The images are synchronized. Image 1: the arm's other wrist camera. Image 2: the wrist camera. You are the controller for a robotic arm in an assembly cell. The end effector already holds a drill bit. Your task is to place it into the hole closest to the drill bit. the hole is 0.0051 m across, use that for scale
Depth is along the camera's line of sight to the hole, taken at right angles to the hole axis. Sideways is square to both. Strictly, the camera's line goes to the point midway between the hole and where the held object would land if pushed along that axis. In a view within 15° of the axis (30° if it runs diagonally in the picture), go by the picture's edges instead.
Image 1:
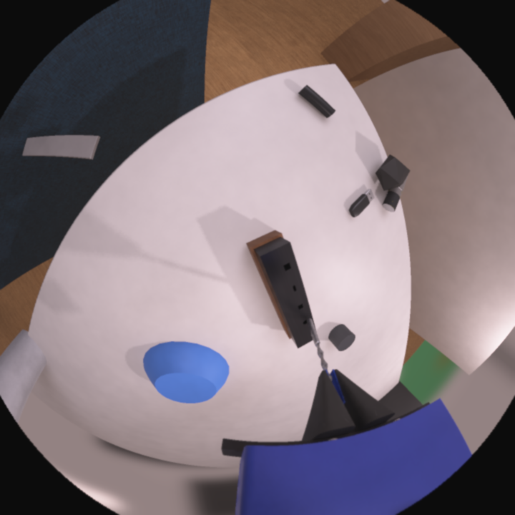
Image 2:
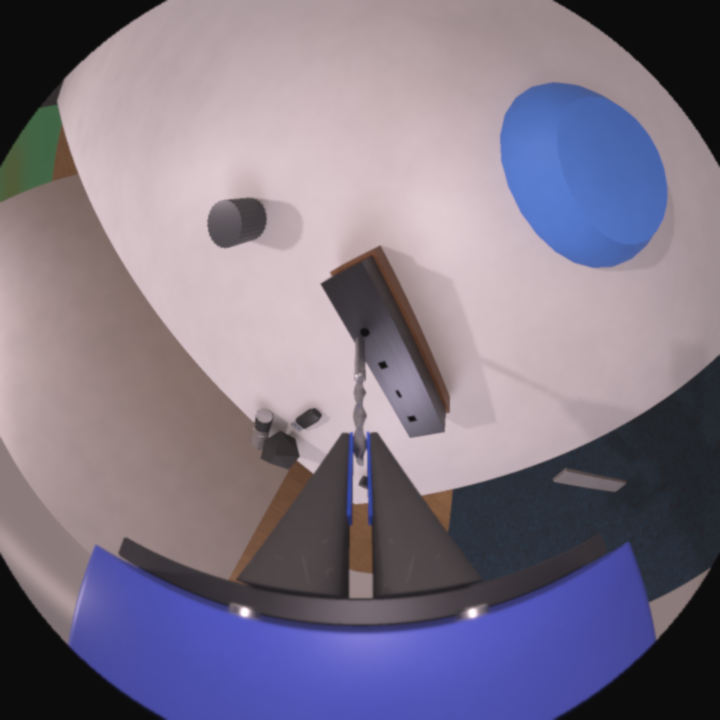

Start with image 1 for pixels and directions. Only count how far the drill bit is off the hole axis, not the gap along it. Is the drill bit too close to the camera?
Yes.
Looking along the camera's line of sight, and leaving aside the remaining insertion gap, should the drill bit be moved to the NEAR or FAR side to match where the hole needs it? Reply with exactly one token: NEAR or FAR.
FAR
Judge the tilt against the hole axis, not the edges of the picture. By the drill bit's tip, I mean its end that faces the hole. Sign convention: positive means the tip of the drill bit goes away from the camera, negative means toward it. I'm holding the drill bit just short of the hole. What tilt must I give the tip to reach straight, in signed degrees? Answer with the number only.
-11
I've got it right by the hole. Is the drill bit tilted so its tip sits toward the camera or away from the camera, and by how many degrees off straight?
Tip away from the camera, 11°
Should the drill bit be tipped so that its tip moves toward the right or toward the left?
Its tip should move toward the left.
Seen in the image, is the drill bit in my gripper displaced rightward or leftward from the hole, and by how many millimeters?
Rightward, 3.9 mm
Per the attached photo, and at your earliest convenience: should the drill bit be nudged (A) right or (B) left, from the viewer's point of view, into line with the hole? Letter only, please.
B
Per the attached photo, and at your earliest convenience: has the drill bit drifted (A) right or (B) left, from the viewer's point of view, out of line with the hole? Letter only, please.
A
